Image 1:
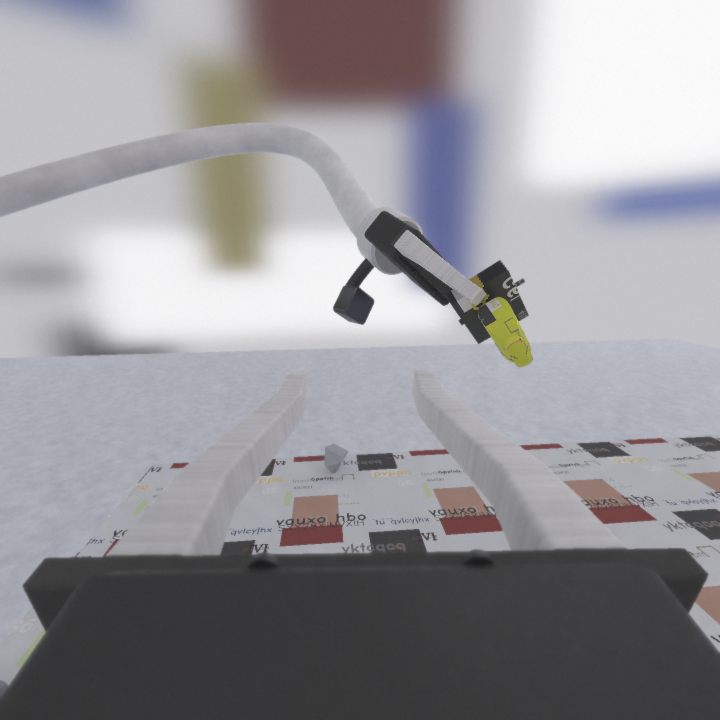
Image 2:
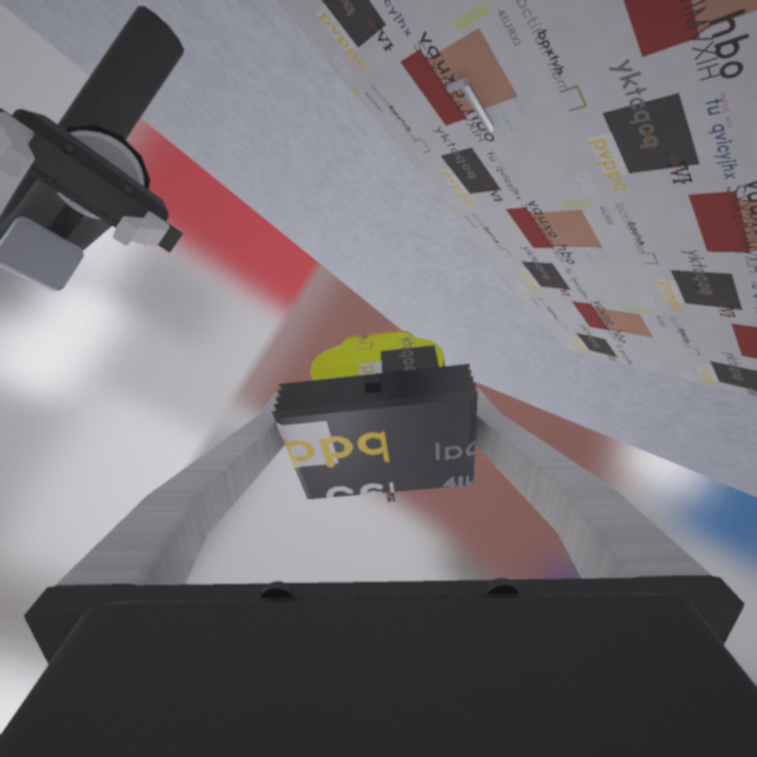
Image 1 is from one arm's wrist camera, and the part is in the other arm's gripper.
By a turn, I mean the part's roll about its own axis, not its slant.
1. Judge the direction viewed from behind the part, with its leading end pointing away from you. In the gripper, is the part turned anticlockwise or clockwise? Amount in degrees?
7° anticlockwise
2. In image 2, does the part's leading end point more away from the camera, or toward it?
Away
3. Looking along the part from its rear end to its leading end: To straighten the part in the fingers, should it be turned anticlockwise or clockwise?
Clockwise
